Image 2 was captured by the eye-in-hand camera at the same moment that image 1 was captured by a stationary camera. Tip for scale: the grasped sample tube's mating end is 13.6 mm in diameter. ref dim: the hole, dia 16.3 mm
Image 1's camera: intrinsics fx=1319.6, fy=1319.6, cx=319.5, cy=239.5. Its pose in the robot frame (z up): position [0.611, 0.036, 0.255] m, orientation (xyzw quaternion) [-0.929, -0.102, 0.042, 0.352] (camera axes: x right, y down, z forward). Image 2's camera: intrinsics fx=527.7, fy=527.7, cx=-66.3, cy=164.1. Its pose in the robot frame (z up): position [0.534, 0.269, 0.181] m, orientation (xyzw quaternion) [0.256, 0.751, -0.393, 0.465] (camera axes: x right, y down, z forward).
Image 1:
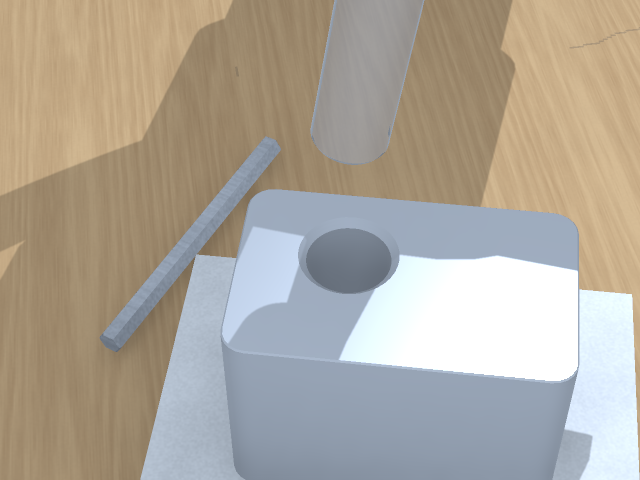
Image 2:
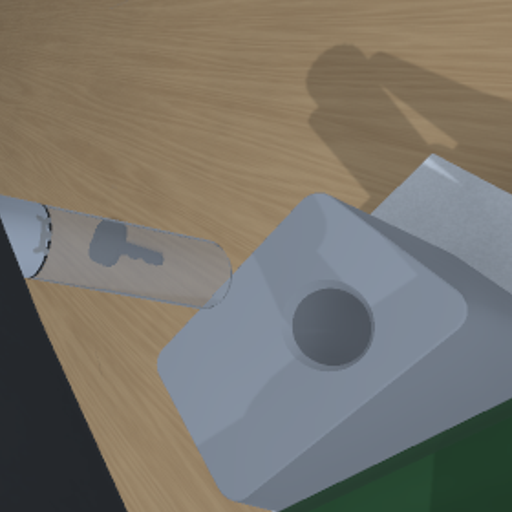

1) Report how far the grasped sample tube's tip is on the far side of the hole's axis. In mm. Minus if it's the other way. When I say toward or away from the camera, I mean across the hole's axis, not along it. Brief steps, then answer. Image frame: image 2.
Image 2: tip at x=207, y=275, hole at x=324, y=324
Image 1: tip at x=349, y=139, hole at x=348, y=254
Let g be the gap along the axis, d the offset away from image 2's camera, and s the offset downward in image 2
s ≈ -0.7 mm
In image 2 it looks 19.6 mm out along the axis: 0.59 g + 0.81 d = 19.6
In image 1 it looks 19.7 mm out along the axis: 0.65 g - 0.71 d + 0.26 s = 19.7
Solving: g = 31.8 mm, d = 1.1 mm
Answer: 1.1

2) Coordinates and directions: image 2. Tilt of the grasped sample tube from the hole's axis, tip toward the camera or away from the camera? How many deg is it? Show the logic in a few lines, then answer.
Tip at x=207, y=275
30 mm back along its center line: x=72, y=248
If it were straight, that would be at x=82, y=226
The difference has a component of 2.5 px away from the camera
At about 3.0 px/mm, that's 2.5 / 3.0 = 0.8 mm
Its back end leans asin(0.8 / 30) = 2° that way, so its tip points toward the camera
Answer: 2° toward

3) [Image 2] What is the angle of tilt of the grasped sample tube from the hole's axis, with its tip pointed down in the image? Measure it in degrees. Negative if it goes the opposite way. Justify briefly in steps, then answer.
Tip at x=207, y=275
30 mm back along its center line: x=72, y=248
If it were straight, that would be at x=82, y=226
The difference has a component of 24.0 px down in the image
At about 5.43 px/mm, that's 24.0 / 5.43 = 4.4 mm
Its back end leans asin(4.4 / 30) = 8° that way, so its tip points up in the image
Answer: -8

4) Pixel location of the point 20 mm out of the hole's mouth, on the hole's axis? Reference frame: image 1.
x=349, y=181

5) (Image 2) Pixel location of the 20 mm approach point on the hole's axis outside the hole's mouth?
x=254, y=296

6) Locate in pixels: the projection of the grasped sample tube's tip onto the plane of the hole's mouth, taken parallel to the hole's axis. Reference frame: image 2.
x=320, y=319

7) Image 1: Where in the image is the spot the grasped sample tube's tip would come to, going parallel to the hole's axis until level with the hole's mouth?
x=347, y=259

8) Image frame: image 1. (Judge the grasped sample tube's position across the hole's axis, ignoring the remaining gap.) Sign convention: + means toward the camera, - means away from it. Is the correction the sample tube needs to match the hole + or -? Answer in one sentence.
The correction is -.

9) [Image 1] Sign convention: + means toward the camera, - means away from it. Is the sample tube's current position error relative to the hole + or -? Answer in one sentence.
The error is +.
